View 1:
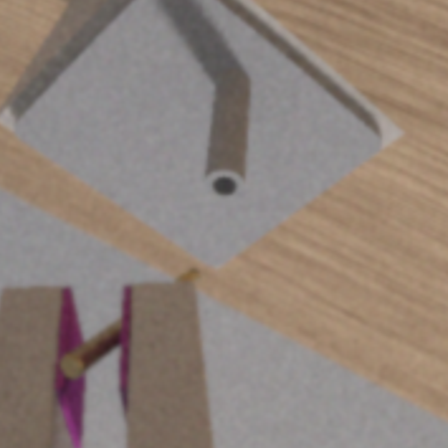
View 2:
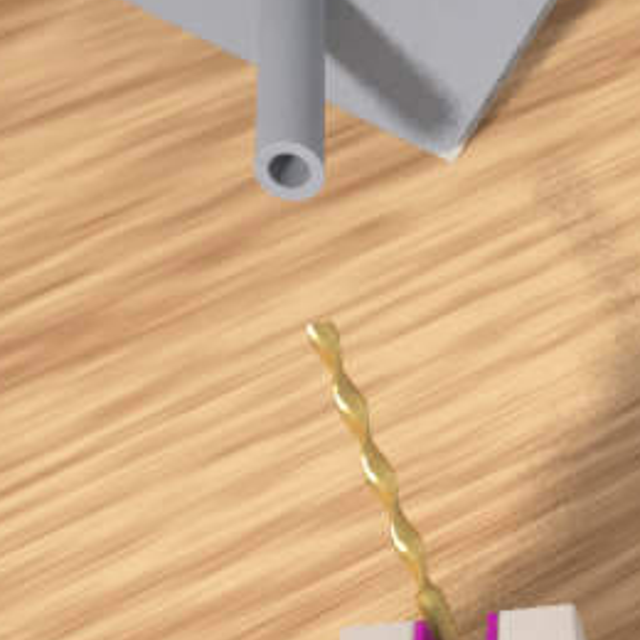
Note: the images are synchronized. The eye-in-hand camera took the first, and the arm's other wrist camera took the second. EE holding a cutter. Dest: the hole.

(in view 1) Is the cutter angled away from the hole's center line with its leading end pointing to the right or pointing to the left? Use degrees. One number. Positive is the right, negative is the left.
+14
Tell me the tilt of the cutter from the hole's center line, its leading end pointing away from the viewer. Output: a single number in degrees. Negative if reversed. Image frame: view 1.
+32
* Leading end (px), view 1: x=197, y=274
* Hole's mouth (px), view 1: x=224, y=186
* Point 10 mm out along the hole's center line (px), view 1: x=221, y=220
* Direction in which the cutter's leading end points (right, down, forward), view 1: [0.25, -0.28, 0.93]
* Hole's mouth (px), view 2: x=289, y=171
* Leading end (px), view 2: x=319, y=324
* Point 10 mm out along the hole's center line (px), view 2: x=288, y=232
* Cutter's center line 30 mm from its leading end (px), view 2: x=425, y=586
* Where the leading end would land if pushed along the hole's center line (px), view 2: x=319, y=169
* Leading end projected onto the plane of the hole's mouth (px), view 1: x=206, y=184
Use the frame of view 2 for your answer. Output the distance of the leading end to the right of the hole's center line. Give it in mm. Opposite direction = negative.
+3.3
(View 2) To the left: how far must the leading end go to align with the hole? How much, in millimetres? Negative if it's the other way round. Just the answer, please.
+3.3
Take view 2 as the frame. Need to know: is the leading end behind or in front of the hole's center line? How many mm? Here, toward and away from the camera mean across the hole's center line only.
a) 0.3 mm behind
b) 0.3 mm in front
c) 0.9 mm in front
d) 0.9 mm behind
c
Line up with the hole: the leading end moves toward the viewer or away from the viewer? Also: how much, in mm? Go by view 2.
Away, 0.9 mm
